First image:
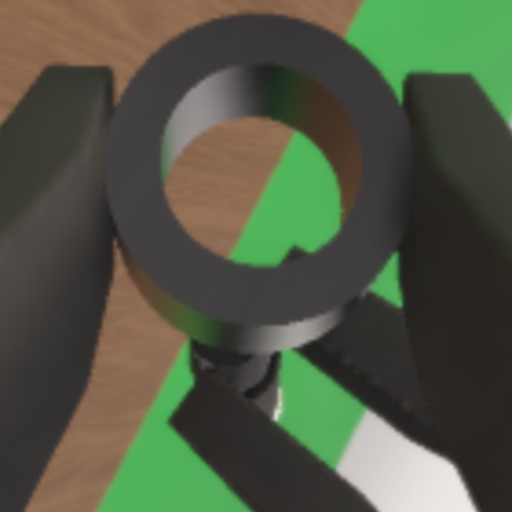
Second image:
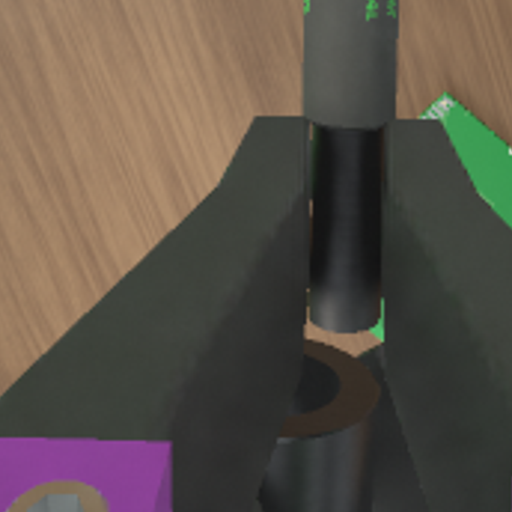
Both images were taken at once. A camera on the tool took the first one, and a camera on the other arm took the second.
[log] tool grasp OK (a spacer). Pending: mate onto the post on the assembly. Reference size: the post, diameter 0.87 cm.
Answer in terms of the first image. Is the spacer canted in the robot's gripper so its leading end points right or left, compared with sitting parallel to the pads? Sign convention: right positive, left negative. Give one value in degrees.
-3
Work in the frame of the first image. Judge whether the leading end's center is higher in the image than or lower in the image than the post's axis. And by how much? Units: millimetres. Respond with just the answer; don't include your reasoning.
Higher, 9.4 mm
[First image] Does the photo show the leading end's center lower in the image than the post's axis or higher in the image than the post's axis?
Higher
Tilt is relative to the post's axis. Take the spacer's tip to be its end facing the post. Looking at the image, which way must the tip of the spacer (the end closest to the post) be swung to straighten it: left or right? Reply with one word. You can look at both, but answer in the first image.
right
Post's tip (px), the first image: [227, 321]
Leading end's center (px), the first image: [251, 205]
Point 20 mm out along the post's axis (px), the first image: [220, 287]
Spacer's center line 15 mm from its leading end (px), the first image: [259, 167]
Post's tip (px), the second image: [344, 316]
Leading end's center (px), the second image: [270, 380]
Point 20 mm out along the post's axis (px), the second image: [340, 471]
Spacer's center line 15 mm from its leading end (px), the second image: [263, 496]
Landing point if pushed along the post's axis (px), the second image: [271, 301]
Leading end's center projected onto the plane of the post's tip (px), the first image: [253, 227]
